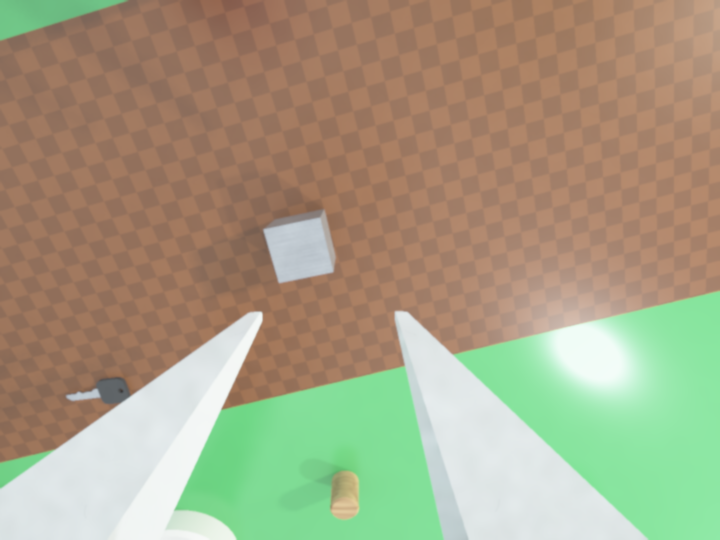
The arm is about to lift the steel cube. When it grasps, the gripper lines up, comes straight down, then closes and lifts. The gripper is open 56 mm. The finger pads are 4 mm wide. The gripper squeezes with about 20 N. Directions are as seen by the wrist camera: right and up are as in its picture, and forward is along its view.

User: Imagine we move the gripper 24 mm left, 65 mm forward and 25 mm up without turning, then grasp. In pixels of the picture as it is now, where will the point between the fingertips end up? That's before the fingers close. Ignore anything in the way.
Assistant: (298, 260)

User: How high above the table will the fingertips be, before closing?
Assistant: 28 mm

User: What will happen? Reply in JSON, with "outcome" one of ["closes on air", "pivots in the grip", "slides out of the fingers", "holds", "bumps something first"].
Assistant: {"outcome": "holds"}
